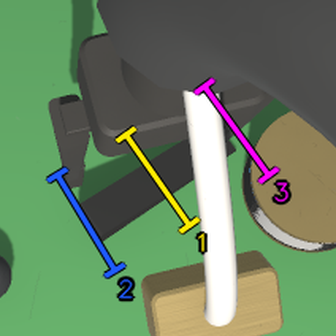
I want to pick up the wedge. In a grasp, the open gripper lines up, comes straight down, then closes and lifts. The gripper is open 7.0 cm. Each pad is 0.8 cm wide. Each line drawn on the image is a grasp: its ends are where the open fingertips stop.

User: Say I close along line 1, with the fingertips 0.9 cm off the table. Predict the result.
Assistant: It's held firmly, and lifts cleanly.
